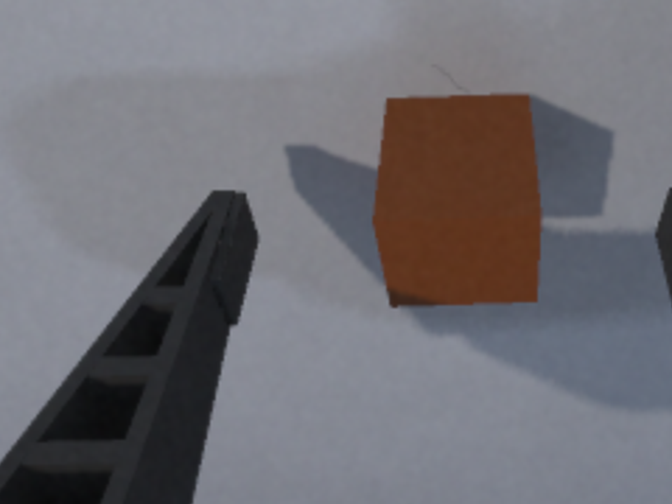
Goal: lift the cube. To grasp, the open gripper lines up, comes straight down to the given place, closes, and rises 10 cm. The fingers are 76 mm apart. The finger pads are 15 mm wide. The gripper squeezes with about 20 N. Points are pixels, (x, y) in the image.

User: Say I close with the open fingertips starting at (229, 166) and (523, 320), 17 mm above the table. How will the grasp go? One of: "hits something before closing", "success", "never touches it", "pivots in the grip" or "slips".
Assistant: slips
